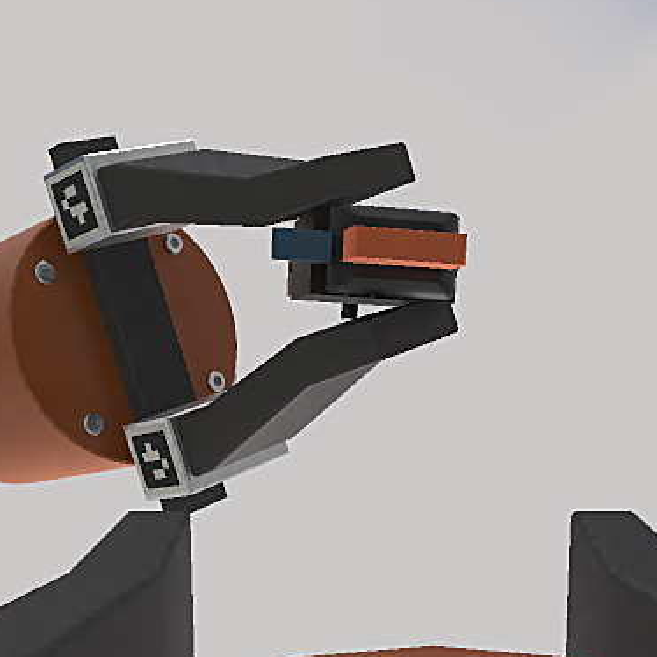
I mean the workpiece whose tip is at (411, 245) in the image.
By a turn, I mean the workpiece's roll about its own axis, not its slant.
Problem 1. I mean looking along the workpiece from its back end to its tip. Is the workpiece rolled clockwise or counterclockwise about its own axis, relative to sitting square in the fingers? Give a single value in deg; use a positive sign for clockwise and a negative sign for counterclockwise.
-20
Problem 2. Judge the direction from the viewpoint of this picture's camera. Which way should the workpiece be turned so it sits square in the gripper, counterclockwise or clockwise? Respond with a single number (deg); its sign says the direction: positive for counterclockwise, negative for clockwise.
20
